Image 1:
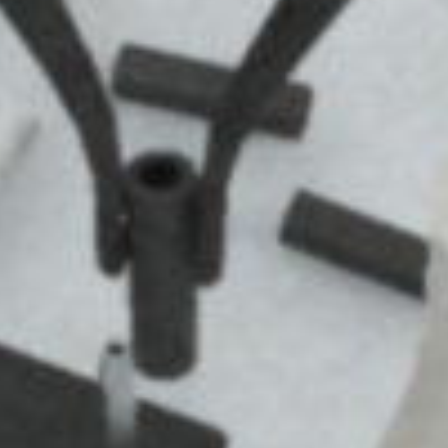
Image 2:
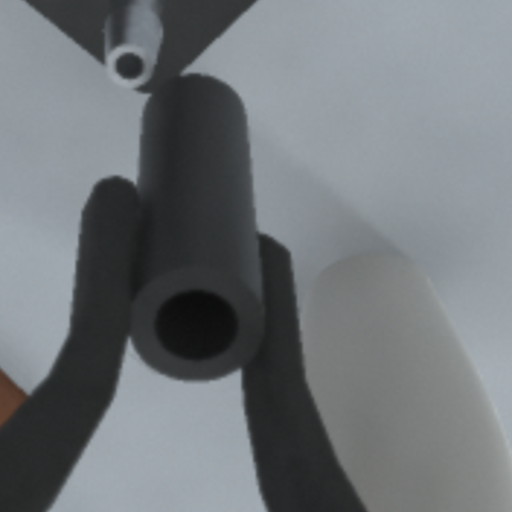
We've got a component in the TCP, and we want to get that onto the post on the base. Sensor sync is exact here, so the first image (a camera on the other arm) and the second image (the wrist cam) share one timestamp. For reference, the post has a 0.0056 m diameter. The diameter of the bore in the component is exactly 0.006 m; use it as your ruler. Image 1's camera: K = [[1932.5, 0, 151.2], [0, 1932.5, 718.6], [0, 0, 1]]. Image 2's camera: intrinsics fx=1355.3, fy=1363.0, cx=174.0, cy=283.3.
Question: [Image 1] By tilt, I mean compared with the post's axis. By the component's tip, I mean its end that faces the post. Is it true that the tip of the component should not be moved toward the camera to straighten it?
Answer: Yes

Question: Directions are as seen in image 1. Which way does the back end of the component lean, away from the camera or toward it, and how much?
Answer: Away from the camera, 6 degrees.

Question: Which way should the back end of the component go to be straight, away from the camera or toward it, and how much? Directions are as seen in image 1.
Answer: Toward the camera, 6 degrees.

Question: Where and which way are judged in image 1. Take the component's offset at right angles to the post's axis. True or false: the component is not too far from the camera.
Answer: True

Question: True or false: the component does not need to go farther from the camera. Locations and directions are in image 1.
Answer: False

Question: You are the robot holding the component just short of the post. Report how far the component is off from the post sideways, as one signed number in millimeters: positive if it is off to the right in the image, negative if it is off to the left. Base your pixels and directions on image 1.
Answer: +7.0 mm

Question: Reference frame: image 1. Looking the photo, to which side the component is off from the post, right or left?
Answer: Right

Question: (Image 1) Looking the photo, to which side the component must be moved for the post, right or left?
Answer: Left
